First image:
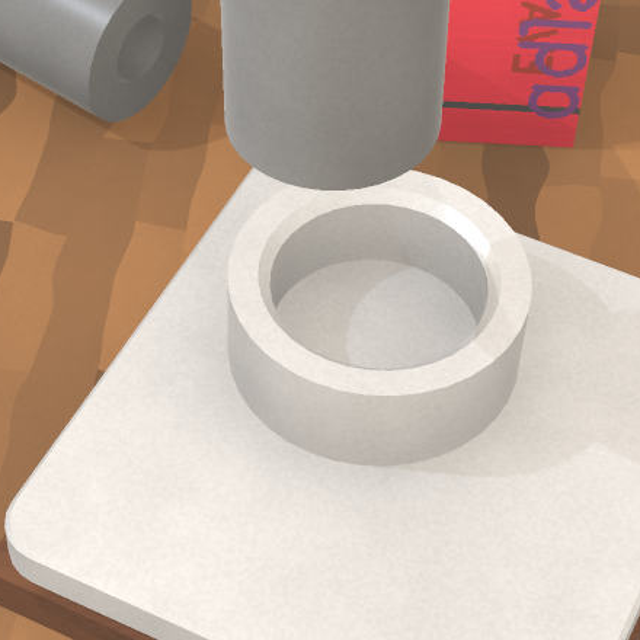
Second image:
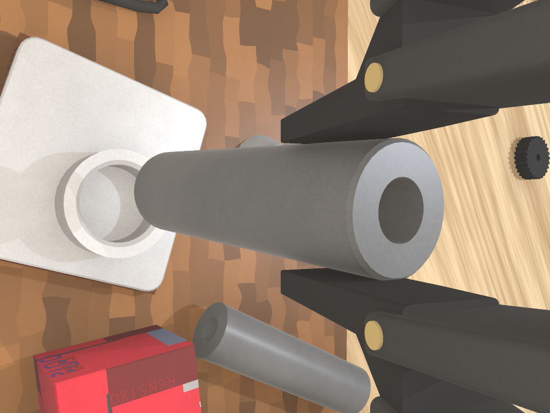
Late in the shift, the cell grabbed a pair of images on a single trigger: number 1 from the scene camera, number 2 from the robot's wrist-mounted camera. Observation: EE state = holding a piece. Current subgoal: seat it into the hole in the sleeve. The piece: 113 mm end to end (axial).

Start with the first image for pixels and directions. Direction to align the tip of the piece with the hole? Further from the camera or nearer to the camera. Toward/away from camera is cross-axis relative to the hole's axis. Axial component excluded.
further
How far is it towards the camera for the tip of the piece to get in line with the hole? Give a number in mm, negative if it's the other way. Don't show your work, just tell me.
-4
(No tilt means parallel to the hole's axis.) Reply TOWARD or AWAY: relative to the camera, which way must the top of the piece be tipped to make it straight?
TOWARD
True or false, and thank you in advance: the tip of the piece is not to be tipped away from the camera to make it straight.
False
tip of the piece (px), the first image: (332, 117)
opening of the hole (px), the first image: (379, 275)
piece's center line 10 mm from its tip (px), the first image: (333, 61)
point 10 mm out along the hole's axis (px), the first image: (383, 231)
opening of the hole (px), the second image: (121, 203)
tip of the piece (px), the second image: (172, 191)
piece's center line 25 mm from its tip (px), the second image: (202, 193)
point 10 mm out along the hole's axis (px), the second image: (128, 203)
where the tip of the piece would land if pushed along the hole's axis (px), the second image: (139, 193)
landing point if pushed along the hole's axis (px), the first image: (323, 290)
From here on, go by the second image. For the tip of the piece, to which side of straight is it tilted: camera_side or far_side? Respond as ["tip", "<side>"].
["tip", "camera_side"]
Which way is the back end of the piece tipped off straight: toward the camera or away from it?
The back end is tipped away from the camera.
